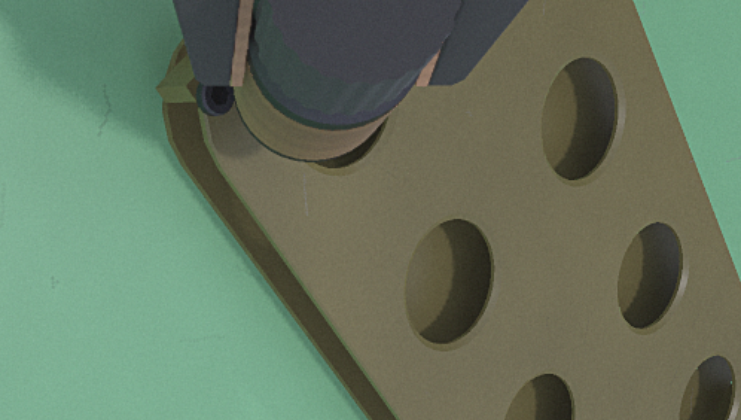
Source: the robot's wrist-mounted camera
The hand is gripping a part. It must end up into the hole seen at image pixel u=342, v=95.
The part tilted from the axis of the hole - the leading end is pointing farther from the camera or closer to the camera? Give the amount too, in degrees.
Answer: Farther, 30°
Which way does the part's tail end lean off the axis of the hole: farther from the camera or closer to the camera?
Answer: Closer
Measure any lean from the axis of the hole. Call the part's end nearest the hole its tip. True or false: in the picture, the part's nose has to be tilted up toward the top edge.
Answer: True
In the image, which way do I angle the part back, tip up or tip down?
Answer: Tip up
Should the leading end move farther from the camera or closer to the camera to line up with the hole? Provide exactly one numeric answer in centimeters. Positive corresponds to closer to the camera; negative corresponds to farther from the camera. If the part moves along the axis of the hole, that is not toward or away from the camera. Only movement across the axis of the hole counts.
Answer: -1.58
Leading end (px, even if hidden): (308, 89)
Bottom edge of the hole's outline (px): (341, 168)
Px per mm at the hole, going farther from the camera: 4.7
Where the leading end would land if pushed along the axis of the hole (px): (265, 91)
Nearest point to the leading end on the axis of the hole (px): (387, 93)
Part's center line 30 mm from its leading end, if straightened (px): (472, 81)
